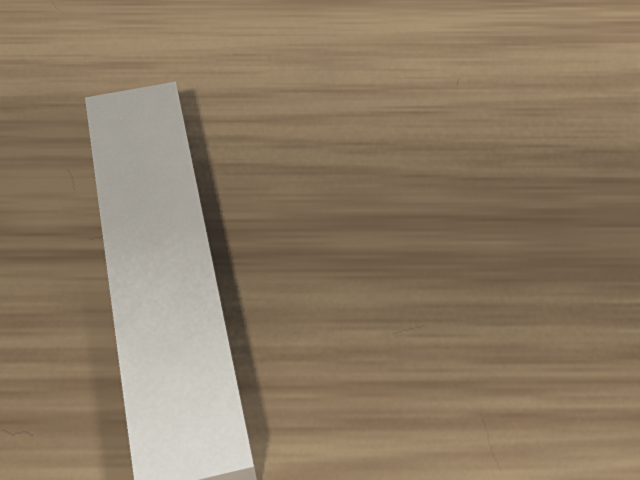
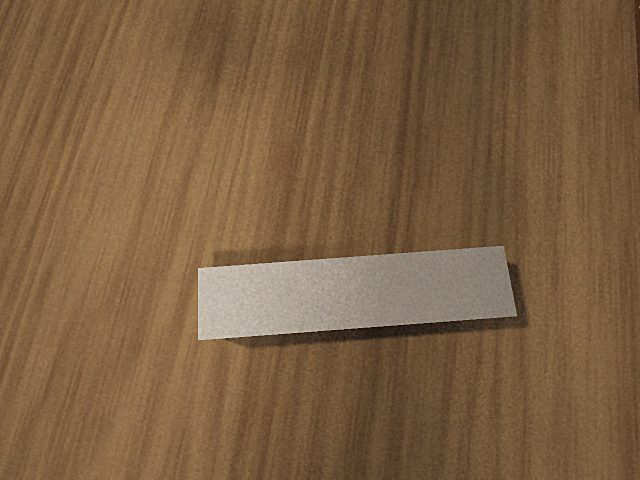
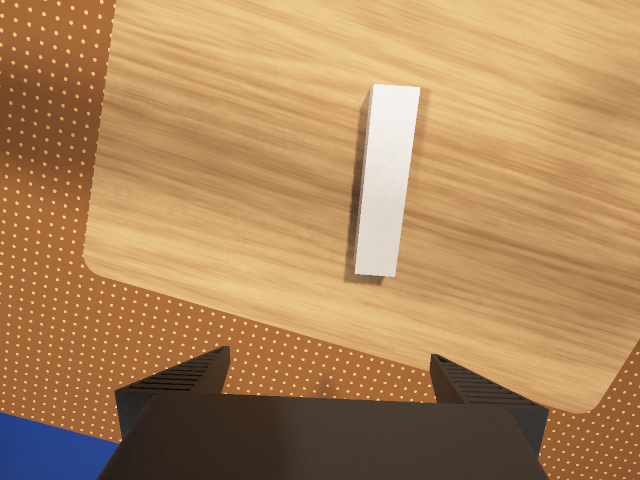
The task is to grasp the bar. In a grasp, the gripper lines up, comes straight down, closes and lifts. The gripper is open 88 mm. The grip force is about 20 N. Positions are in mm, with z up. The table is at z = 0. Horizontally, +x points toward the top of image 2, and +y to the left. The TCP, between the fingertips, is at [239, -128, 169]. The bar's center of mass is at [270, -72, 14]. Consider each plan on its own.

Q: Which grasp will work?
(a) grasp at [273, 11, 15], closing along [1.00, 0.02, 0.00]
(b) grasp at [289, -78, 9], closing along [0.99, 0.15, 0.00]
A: (b)

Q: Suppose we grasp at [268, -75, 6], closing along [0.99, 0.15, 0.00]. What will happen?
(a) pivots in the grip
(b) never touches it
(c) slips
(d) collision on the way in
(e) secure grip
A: e

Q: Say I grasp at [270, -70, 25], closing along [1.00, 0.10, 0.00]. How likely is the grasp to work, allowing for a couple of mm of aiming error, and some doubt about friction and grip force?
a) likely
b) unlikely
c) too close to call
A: c

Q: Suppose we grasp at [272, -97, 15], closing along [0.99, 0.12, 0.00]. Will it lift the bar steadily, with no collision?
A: Yes

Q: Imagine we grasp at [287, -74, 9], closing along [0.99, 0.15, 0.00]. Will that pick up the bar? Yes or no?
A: Yes

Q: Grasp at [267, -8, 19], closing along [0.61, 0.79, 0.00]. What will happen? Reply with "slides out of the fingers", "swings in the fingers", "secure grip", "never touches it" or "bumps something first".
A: slides out of the fingers

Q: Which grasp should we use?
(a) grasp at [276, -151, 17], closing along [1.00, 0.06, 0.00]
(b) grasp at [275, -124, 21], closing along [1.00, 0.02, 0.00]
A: (b)

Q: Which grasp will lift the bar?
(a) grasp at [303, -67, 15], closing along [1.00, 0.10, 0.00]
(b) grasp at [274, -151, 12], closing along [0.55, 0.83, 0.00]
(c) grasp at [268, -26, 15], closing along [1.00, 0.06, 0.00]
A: (c)
